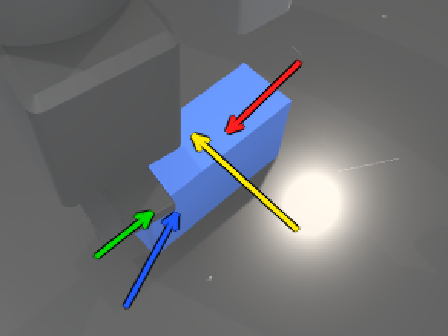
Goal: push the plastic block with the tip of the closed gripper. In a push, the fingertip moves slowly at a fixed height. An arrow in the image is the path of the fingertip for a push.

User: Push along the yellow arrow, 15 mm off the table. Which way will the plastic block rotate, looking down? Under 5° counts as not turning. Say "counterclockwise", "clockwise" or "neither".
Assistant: counterclockwise
